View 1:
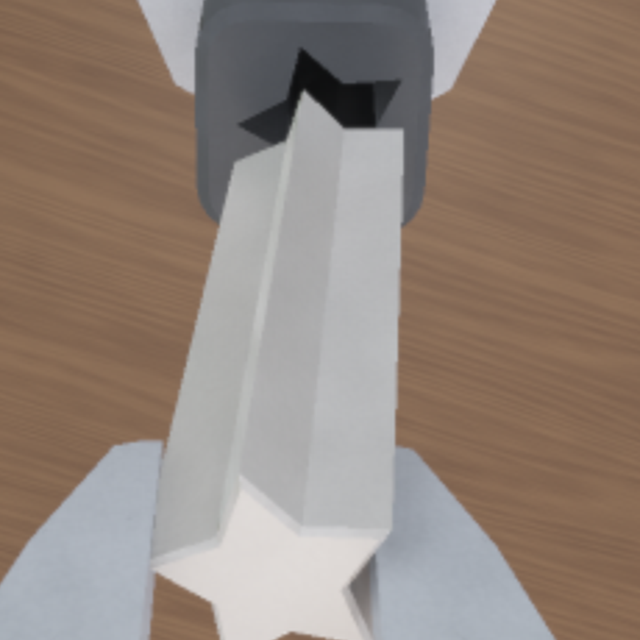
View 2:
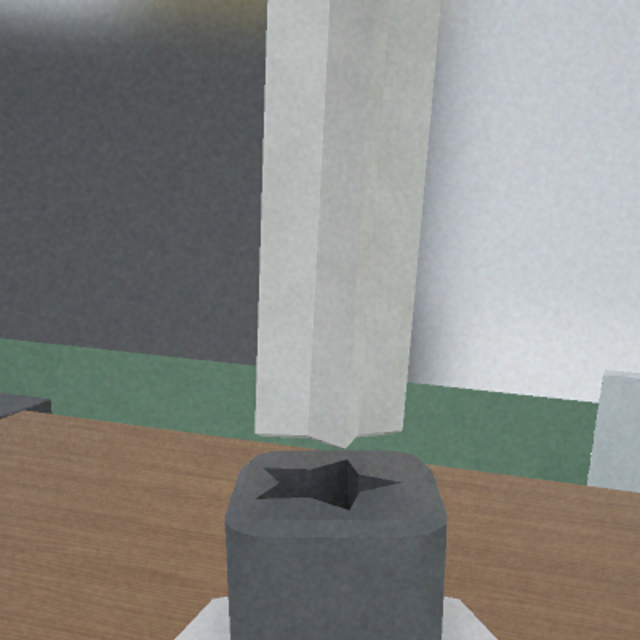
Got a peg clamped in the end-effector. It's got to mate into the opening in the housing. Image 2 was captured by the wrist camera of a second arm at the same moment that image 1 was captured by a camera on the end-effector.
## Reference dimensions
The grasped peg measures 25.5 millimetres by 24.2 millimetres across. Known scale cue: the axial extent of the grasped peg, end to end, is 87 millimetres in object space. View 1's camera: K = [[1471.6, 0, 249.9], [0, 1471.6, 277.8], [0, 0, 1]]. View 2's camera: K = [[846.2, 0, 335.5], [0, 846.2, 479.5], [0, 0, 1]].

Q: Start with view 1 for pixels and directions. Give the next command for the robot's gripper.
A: Tilt the peg's rear end 3.4° to the right, pivoting on its leading end. Twist it 2.9° anticlockwise, as seen from its rear end. Shift the peg 2 mm nearer to the camera. Then guide it straight in.
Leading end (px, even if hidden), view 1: [325, 168]
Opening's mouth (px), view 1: [326, 126]
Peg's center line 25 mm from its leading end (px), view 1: [314, 255]
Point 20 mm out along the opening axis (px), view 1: [326, 189]
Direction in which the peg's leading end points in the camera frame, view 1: [0.10, -0.53, 0.84]
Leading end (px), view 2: [324, 428]
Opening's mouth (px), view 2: [323, 482]
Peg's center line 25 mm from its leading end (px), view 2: [332, 280]
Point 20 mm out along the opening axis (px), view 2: [323, 367]
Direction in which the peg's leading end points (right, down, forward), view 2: [-0.06, 0.94, 0.33]
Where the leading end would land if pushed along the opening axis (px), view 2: [324, 477]
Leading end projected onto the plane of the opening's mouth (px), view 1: [325, 141]
